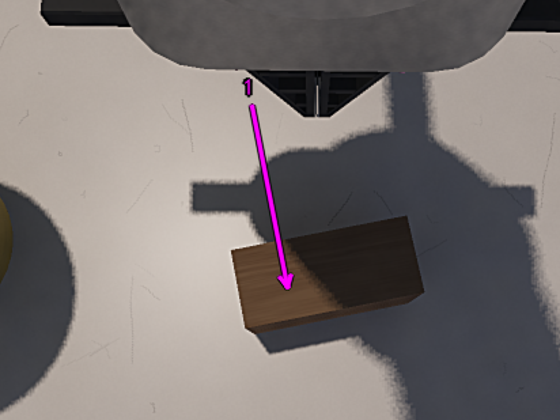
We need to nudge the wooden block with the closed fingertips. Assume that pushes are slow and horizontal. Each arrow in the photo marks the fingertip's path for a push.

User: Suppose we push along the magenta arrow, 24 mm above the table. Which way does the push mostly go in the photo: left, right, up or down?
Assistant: down

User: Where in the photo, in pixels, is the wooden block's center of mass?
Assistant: (325, 278)

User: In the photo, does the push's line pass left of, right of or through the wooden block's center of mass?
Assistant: Left of it

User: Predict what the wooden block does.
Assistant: It slides, and turns counterclockwise by about 35° (seen from above).
